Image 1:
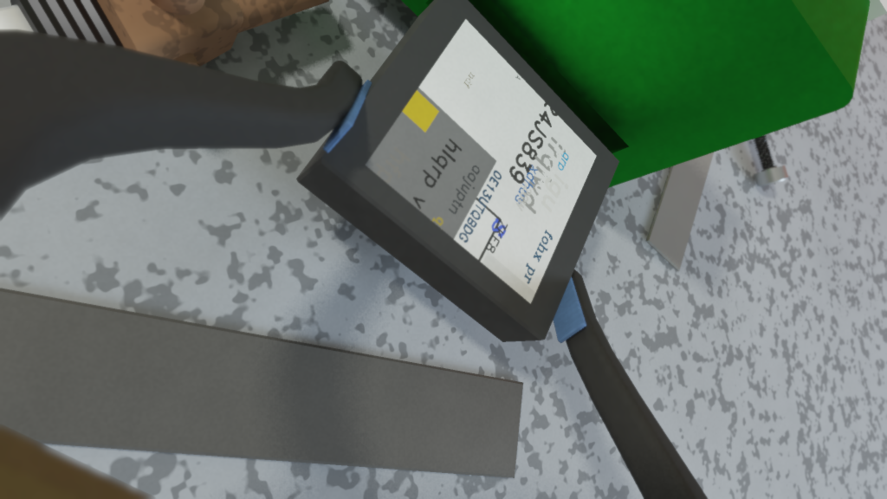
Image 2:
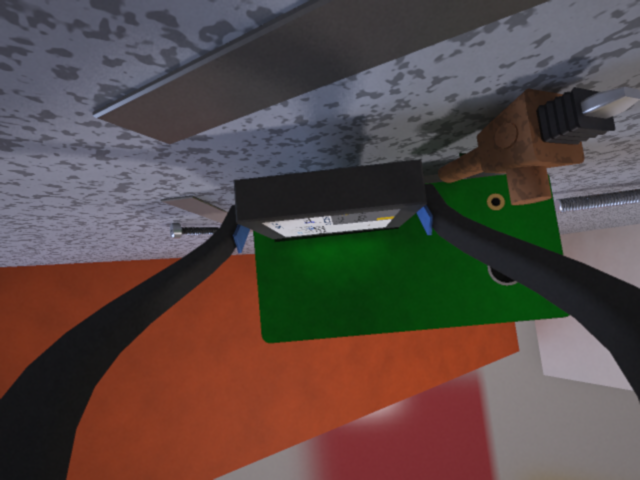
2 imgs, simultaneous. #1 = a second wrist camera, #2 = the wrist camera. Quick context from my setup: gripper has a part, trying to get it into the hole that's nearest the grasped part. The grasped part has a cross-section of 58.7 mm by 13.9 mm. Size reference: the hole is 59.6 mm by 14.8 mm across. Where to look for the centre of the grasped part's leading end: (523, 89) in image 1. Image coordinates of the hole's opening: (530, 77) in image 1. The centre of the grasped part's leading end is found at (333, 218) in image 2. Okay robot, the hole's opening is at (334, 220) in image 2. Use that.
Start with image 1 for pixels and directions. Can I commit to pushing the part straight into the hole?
Yes. It's lined up and straight, so guide it straight in.
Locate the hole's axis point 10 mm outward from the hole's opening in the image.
(515, 104)
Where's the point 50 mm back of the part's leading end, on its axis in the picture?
(432, 251)
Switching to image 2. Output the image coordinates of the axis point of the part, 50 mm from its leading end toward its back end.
(328, 193)
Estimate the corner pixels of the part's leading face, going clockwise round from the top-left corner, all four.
(272, 211), (394, 198), (397, 225), (274, 237)
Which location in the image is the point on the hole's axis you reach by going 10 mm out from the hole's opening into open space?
(333, 216)
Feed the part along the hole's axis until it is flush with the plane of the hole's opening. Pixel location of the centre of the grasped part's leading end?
(334, 219)
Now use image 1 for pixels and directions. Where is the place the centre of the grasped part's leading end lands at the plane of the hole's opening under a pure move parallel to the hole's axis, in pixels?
(530, 77)
